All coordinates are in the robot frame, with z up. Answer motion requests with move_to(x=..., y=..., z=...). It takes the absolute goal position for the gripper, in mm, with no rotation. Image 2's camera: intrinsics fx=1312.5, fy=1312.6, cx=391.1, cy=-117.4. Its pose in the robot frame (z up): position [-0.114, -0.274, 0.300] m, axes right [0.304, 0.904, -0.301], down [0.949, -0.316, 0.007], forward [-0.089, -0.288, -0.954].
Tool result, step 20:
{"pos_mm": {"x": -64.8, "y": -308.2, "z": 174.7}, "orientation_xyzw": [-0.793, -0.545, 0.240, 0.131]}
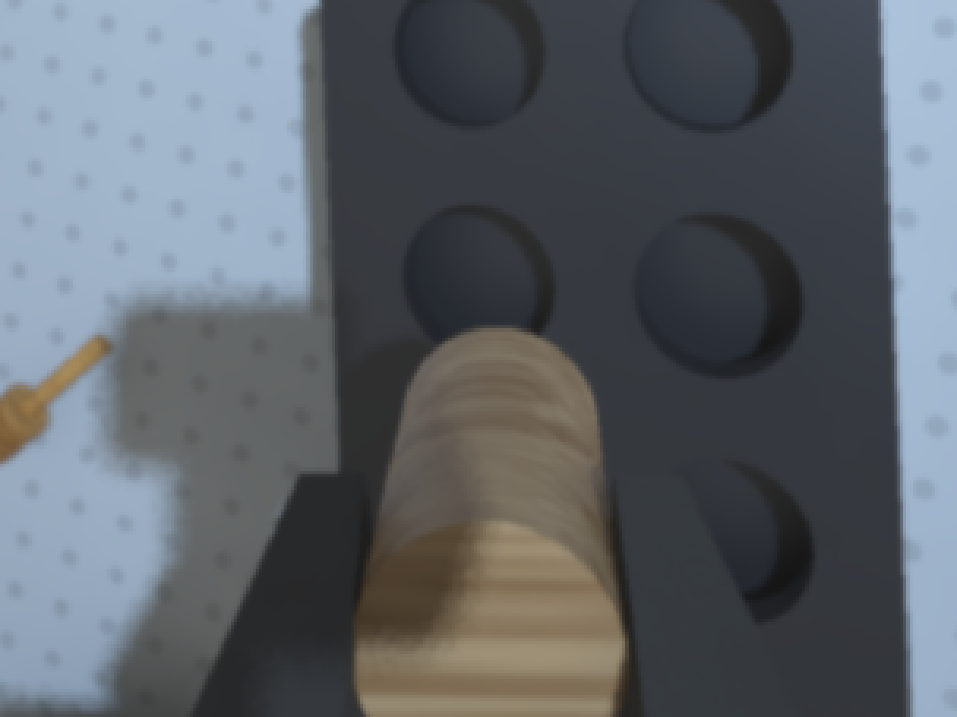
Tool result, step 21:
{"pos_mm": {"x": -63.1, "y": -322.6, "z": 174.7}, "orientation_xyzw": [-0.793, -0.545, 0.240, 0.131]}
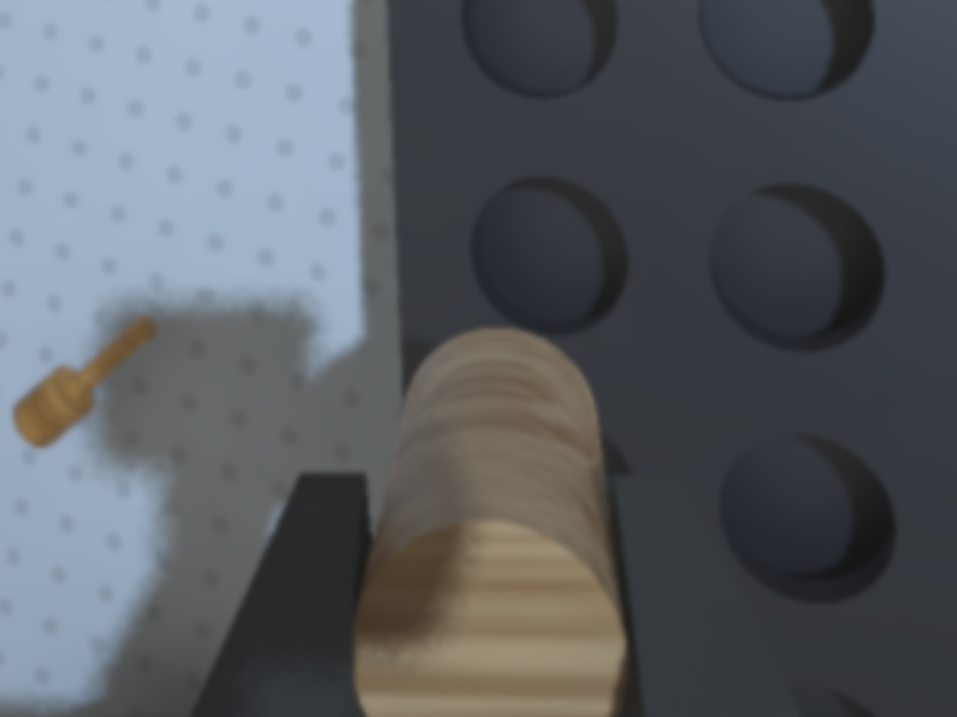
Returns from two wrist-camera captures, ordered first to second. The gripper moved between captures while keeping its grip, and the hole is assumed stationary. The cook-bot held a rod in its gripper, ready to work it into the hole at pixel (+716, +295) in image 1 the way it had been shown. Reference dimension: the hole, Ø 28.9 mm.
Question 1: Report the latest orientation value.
[-0.793, -0.545, 0.240, 0.131]
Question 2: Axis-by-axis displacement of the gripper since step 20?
{"x": 1.7, "y": -14.4, "z": 0.0}
